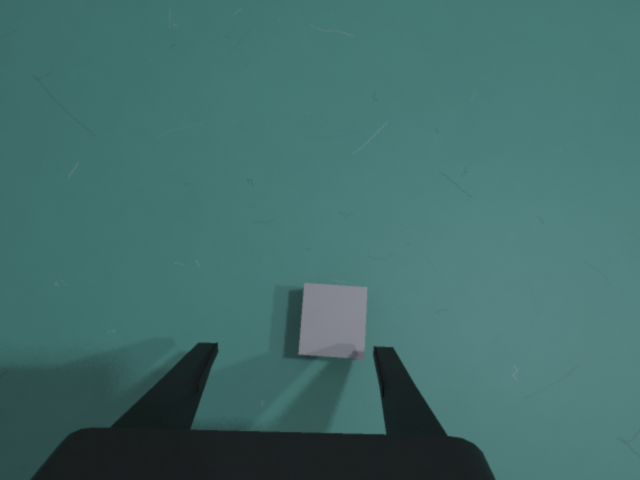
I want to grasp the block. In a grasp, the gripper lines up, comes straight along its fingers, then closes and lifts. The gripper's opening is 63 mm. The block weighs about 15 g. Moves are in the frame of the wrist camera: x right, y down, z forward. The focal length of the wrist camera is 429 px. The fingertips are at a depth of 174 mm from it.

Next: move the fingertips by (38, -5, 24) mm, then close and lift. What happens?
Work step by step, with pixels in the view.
Open fingertips: (311, 323) and (448, 326)
Their height above the table: 12 mm
Way in: a finger hits the block at (309, 337).
Answer: A finger hits the block on the way in.

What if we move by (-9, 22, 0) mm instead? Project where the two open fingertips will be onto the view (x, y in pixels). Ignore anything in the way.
(194, 400) and (349, 403)

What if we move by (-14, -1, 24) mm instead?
(200, 332) and (337, 335)
